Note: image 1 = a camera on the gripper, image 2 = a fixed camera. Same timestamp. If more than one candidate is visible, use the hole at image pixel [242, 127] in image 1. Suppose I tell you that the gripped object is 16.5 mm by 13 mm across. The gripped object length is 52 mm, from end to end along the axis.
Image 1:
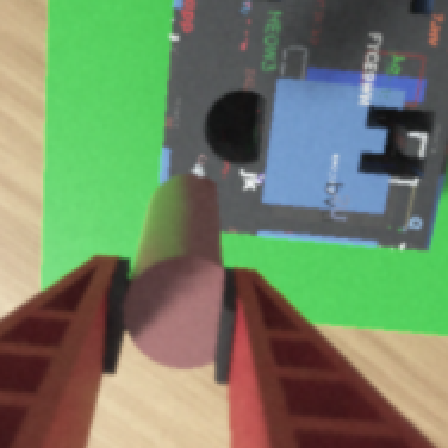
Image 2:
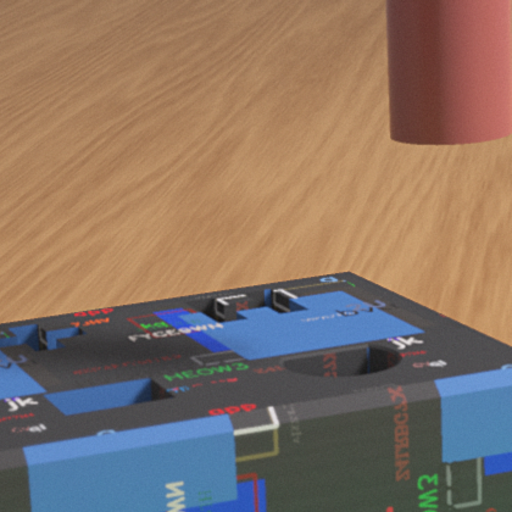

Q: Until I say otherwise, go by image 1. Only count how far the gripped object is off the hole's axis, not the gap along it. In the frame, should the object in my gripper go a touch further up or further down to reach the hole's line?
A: up
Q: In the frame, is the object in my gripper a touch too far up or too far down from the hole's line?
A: down
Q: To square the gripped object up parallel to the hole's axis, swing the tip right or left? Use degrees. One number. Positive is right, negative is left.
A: 0
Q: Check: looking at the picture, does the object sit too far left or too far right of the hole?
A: Too far left
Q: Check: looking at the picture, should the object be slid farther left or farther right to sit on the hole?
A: Farther right
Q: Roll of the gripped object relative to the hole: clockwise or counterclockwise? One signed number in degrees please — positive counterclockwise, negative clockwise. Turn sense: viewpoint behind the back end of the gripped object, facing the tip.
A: 0
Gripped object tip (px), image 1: (189, 215)
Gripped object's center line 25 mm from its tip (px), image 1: (187, 253)
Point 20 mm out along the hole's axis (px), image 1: (246, 142)
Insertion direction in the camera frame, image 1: [-0.01, -0.36, 0.93]
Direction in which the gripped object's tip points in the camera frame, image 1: [-0.01, -0.36, 0.93]
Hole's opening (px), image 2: (340, 359)
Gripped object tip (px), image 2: (450, 133)
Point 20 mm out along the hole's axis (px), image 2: (335, 226)
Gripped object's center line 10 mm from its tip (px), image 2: (449, 62)
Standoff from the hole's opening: 33.5 mm
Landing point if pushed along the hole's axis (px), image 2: (455, 364)
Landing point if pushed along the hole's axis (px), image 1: (191, 178)
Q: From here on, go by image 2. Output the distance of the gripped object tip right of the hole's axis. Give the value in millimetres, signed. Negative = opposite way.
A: 16.3
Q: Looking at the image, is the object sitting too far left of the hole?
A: No
